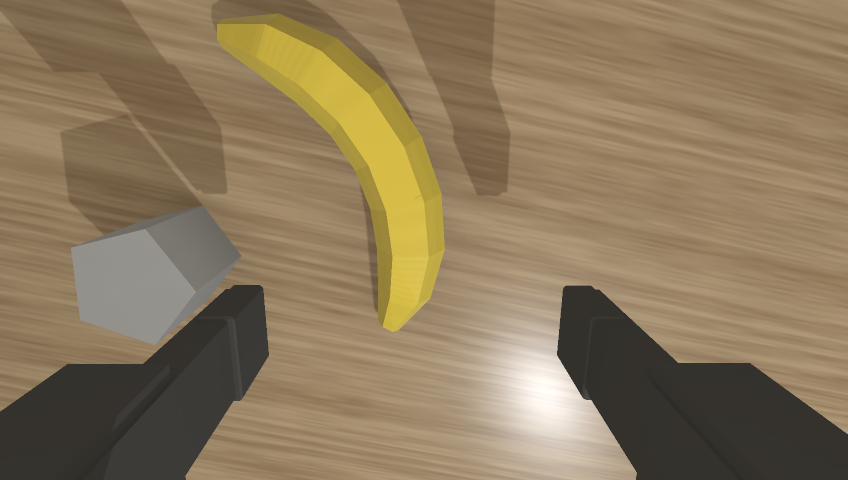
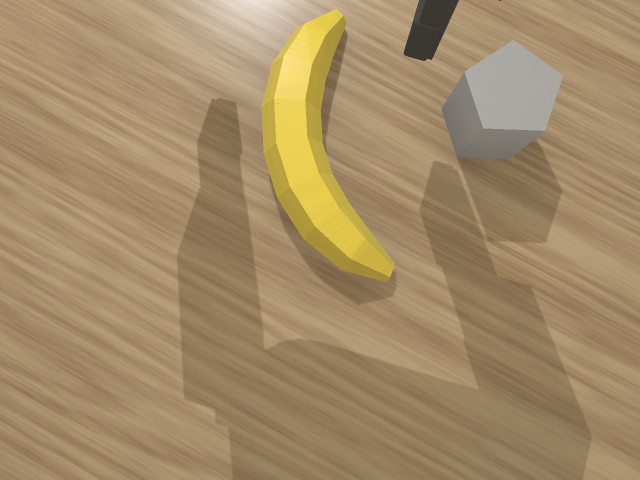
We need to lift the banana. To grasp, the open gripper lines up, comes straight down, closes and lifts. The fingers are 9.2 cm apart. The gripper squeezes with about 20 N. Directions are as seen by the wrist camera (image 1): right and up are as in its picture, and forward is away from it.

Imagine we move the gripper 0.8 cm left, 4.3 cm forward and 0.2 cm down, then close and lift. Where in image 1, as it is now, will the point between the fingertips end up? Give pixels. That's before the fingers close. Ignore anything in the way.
(396, 307)

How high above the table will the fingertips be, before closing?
1.2 cm

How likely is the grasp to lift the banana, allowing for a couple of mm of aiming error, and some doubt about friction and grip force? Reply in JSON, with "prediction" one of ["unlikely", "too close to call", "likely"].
{"prediction": "too close to call"}

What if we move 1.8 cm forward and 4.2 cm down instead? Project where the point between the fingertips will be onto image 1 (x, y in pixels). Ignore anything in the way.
(415, 431)

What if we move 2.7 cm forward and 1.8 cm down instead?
(415, 357)

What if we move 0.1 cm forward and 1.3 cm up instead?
(414, 281)
